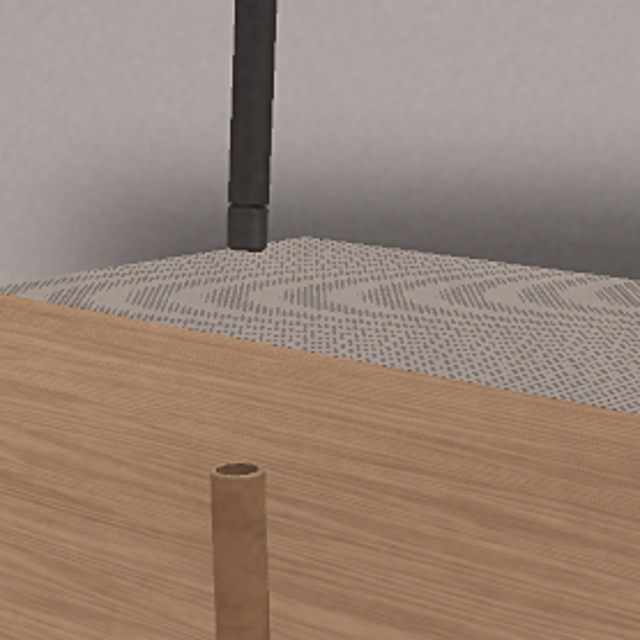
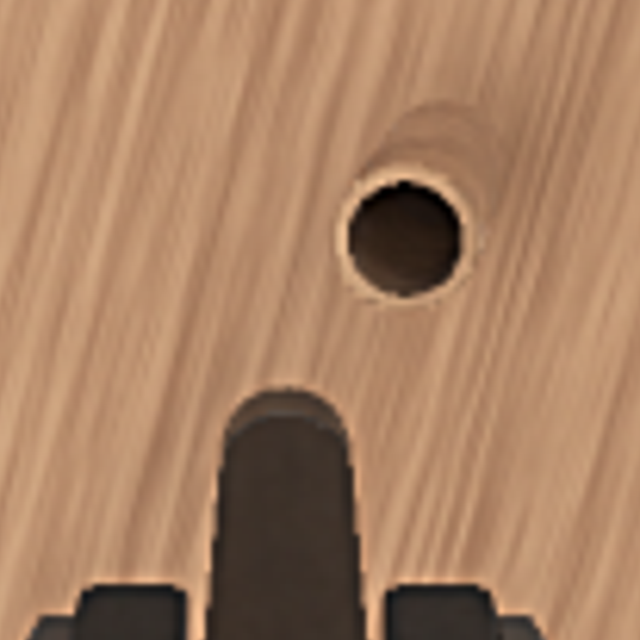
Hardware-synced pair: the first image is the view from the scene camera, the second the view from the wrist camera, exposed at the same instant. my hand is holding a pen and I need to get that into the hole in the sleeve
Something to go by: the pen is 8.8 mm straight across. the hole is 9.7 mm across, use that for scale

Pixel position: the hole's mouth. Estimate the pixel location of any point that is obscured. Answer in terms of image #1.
[237, 469]
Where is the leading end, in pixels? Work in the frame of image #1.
[246, 250]
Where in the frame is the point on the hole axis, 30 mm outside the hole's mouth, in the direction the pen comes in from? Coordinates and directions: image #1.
[233, 339]
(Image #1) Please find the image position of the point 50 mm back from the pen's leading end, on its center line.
[255, 12]
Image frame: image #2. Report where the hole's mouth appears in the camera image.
[405, 239]
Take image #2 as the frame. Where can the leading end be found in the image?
[285, 447]
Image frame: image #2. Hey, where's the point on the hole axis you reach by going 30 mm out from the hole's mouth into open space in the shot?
[374, 300]
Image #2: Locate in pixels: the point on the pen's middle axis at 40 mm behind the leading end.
[285, 607]
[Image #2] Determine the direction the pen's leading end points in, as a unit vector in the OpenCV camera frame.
[0.00, -0.22, 0.98]
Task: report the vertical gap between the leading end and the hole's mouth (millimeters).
50.8 mm
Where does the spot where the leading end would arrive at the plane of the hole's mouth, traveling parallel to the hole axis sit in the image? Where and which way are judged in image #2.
[353, 317]
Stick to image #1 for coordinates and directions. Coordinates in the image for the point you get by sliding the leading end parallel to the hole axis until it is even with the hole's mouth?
[253, 477]
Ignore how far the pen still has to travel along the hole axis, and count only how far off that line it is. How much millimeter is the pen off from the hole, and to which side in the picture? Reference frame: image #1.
3.4 mm to the right
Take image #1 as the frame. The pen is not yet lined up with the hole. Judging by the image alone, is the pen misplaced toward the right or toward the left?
Toward the right
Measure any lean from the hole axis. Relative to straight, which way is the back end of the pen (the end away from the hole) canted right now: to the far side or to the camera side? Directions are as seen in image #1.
Far side
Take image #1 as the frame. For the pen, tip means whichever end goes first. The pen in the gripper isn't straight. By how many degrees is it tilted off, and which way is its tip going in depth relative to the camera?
5°, tip toward the camera
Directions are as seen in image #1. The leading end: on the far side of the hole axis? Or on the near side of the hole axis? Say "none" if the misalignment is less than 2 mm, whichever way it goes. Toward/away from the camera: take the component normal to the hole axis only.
Near side
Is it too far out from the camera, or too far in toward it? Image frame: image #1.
Too far in toward the camera, 7.1 mm.
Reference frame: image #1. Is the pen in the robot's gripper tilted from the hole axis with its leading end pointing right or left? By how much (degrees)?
Left, 4 degrees
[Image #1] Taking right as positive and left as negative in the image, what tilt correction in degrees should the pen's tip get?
4°
